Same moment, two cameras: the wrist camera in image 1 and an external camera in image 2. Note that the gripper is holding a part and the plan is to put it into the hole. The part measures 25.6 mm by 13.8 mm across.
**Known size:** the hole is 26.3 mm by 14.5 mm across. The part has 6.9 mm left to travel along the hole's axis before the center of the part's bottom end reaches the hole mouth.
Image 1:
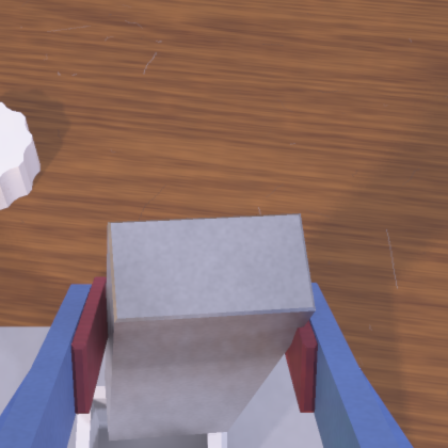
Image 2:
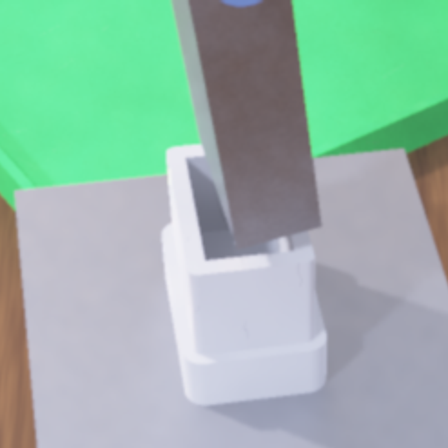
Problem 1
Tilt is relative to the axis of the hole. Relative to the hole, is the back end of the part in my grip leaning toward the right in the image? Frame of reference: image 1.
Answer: Yes
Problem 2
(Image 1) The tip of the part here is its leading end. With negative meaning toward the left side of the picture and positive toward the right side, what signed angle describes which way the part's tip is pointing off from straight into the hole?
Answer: -5.2°
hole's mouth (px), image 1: (148, 428)
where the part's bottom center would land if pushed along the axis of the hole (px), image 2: (260, 216)
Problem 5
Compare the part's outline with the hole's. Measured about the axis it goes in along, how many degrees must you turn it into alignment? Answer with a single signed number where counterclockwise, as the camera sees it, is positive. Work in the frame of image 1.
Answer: -5.6 degrees
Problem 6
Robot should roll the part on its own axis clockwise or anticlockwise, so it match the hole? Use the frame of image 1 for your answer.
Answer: clockwise
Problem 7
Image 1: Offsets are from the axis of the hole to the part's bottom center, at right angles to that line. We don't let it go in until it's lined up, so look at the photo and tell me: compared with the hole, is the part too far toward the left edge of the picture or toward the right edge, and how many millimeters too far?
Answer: Toward the right edge, 4.3 mm
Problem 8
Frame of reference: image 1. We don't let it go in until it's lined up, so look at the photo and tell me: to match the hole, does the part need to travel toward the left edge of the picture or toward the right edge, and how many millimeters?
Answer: Toward the left edge, 4.3 mm
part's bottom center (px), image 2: (259, 182)
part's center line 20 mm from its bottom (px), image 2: (243, 88)
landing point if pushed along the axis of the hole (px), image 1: (166, 415)
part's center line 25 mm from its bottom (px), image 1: (175, 375)
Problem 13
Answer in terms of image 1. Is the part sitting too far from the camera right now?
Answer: Yes
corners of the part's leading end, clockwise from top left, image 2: (199, 139), (280, 117), (322, 228), (237, 251)
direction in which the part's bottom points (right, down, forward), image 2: [0.09, 0.52, 0.85]
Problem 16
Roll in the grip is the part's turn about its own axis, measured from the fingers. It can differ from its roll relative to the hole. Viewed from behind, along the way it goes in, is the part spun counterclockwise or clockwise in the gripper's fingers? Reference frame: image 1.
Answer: counterclockwise
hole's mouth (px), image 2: (238, 203)
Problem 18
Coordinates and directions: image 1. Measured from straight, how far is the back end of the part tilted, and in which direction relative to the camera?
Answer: 7.2°, toward the camera
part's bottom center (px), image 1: (165, 405)
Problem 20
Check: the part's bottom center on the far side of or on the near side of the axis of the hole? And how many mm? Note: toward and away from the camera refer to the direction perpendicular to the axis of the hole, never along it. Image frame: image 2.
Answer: 3.6 mm to the near side
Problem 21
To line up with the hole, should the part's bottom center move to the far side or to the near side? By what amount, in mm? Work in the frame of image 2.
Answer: 3.6 mm to the far side
